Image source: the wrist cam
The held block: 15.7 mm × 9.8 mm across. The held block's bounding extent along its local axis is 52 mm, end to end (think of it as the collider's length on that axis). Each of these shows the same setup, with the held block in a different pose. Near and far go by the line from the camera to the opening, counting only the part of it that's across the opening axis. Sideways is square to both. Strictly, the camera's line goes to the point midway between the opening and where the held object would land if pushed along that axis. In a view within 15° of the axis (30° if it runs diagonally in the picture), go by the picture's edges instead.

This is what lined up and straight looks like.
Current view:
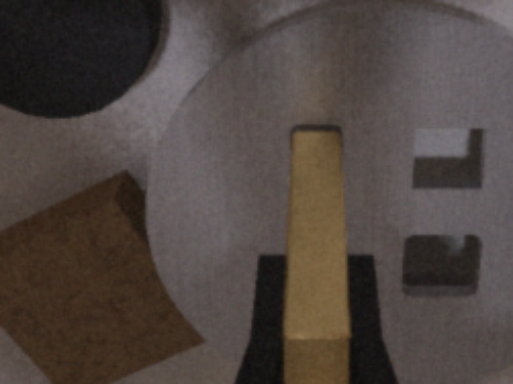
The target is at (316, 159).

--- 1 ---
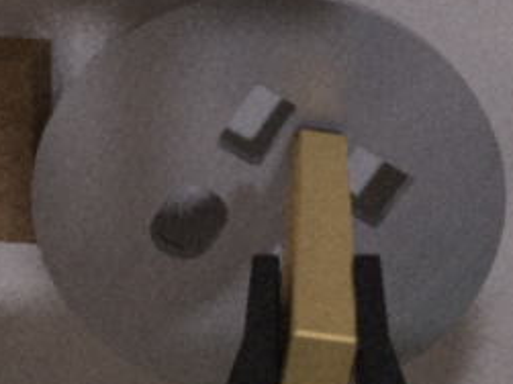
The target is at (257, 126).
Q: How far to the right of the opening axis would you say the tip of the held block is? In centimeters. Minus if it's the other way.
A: 1.21

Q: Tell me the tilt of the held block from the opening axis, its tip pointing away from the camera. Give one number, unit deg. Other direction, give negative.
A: -3

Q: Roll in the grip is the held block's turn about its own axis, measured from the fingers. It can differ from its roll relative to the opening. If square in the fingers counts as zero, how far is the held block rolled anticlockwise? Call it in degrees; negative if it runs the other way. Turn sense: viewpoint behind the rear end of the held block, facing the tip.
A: -10

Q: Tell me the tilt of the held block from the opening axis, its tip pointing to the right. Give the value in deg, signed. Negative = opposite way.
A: 2

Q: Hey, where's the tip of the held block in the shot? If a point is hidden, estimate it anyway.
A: (316, 164)

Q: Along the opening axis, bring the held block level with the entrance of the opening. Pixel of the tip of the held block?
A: (315, 157)

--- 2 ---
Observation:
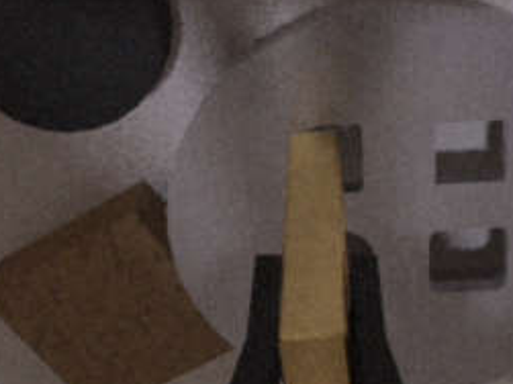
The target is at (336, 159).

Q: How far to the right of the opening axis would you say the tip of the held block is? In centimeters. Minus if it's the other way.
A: -0.42

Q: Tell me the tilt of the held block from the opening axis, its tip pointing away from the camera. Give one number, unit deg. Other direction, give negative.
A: 0

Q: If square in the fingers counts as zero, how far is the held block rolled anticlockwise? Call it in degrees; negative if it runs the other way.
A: 6

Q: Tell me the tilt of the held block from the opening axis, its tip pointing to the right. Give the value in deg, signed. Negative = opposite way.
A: 1

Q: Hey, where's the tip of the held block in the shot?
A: (316, 164)

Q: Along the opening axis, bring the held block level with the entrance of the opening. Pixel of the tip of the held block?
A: (316, 163)

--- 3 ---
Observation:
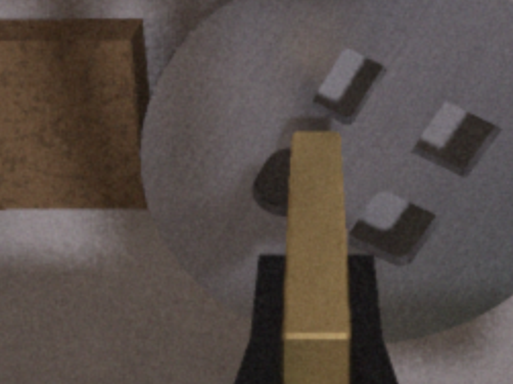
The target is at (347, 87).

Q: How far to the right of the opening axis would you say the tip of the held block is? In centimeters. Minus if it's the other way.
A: -0.72

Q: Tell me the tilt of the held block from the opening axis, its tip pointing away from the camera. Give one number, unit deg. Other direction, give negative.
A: 0

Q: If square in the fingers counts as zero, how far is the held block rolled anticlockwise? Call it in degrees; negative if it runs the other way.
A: 0

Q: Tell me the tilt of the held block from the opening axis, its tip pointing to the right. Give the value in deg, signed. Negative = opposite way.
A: 0

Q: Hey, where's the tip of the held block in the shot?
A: (316, 164)

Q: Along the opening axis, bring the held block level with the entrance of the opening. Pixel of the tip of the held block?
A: (316, 132)

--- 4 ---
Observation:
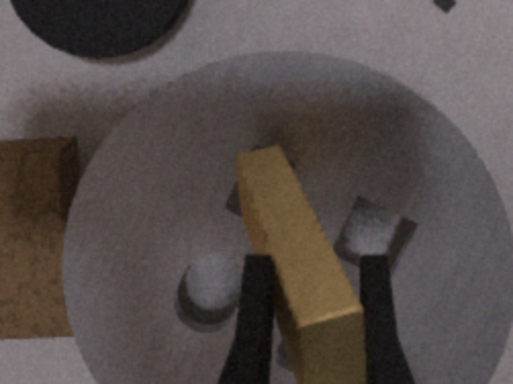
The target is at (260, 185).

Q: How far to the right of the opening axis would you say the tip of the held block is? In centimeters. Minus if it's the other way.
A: 0.02

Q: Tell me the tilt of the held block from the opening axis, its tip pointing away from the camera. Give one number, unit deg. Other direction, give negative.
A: -2

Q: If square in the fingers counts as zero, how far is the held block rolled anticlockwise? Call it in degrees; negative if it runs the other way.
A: 5

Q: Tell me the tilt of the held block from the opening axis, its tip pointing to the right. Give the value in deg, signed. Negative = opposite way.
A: -20

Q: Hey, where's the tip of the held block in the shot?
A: (261, 183)

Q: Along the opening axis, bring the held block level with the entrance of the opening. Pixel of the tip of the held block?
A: (267, 166)

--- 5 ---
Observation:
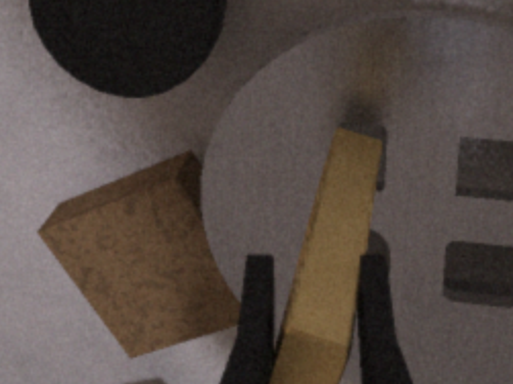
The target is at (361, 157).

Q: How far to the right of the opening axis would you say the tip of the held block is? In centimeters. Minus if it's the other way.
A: -0.21

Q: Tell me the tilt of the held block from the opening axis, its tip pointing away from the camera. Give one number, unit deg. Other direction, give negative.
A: 0

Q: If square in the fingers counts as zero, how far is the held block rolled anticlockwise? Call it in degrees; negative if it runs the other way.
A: -14

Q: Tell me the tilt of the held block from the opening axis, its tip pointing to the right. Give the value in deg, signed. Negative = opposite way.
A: 0

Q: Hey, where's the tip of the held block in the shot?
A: (349, 163)

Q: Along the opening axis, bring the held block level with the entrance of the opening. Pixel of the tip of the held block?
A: (353, 145)

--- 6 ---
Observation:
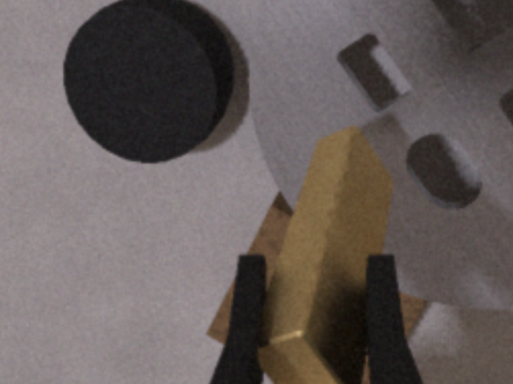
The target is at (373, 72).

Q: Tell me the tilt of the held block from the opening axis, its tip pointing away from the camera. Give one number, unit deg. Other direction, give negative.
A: -9

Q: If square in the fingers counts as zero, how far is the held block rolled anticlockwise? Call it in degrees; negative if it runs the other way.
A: 33

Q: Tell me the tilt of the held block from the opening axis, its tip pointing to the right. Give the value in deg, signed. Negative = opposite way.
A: -5

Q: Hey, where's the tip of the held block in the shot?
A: (355, 161)

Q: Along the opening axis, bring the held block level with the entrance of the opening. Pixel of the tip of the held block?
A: (369, 125)

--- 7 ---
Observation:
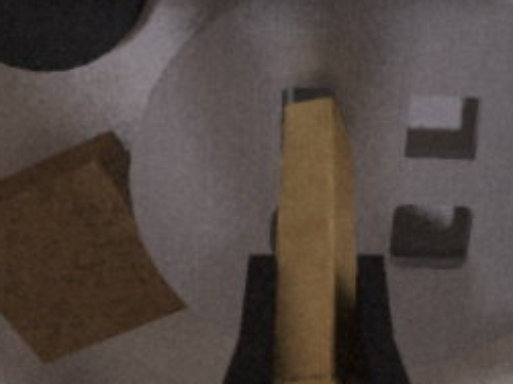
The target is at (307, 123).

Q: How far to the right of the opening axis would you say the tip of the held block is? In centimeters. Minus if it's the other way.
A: 0.23

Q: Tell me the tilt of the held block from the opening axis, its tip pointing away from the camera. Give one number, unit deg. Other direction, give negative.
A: -17

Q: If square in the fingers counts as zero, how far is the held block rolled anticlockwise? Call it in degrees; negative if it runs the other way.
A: 16

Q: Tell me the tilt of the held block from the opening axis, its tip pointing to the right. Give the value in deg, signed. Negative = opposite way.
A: 0

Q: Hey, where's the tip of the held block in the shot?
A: (318, 125)

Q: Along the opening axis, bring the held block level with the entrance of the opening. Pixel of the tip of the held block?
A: (318, 119)
